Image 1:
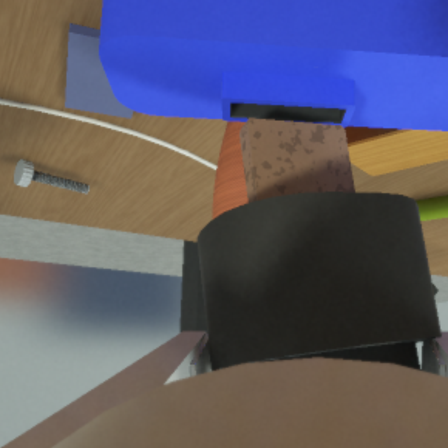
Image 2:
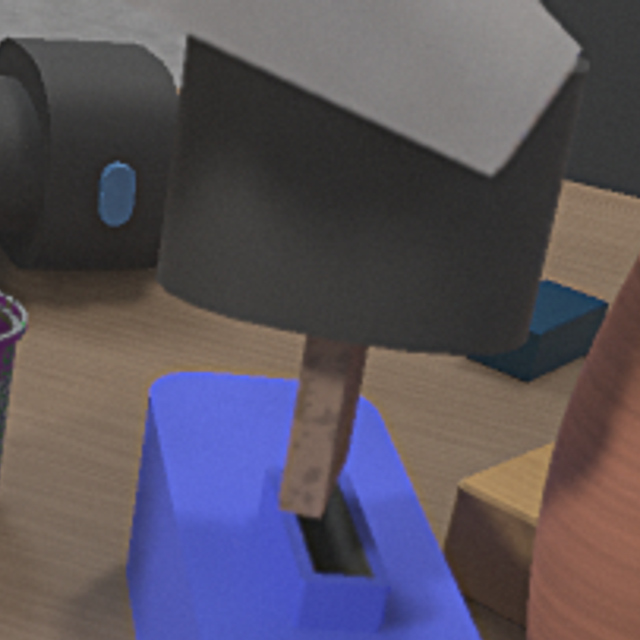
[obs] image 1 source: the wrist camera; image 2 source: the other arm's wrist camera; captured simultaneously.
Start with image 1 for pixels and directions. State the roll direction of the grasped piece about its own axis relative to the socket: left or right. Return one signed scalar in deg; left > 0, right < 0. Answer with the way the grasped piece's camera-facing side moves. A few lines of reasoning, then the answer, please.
Across its tip, its midline runs from [245, 123] to [336, 130]
Matched to the socket, that would run from [242, 130] to [342, 122]
So it's rolled about 19° right
Final answer: -19
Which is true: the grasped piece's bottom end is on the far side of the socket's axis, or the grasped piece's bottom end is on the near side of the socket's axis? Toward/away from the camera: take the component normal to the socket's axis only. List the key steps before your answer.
Image 1: tip at [292, 126], socket at [287, 113]
Image 2: tip at [313, 486], socket at [325, 522]
Let g be the gap along the axis, d the offset away from image 1's camera, and s the offset to the right in image 1
s ≈ 1.5 mm
In image 1 it looks 3.7 mm out along the axis: 0.89 g + 0.45 d = 3.7
In image 2 it looks -3.0 mm across the axis (right is positive): 0.94 d - 0.34 s = -3.0
Solving: g = 5.5 mm, d = -2.6 mm
Final answer: near side
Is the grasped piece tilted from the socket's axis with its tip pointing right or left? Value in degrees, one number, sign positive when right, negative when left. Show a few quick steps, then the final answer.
Tip at [292, 126]
50 mm back along its center line: [318, 298]
If it were straight, that would be at [292, 299]
The difference has a component of 25.5 px right
At about 3.72 px/mm, that's 25.5 / 3.72 = 6.9 mm
Its rear end leans asin(6.9 / 50) = 8° that way, so its tip points left
Final answer: -8
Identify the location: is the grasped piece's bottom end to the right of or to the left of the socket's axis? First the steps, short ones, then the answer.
Tip at [292, 126], socket at [287, 113]
Gap along the axis ≈ 5.5 mm
Pushed straight in, it lands at [292, 109]
Its miss has a component of 5.1 px right
Scale that way ≈ 3.45 px/mm
Offset = 5.1 / 3.45 = 1.5 mm
Final answer: right
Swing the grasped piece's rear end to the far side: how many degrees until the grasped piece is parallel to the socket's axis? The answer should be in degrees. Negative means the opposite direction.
-1
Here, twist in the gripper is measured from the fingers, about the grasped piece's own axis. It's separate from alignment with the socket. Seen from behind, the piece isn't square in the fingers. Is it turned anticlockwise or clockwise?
clockwise
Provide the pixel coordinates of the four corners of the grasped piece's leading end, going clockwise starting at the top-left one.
[249, 118], [341, 125], [331, 134], [241, 127]
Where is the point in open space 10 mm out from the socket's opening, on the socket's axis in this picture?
[287, 145]
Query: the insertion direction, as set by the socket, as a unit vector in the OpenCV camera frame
[-0.01, -0.98, 0.22]
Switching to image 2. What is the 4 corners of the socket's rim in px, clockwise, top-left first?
[284, 473], [334, 477], [371, 576], [316, 572]
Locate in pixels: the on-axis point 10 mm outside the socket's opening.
[337, 464]
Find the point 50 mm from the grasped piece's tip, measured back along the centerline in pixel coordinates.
[373, 149]
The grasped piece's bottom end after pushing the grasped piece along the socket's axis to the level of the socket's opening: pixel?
[307, 517]
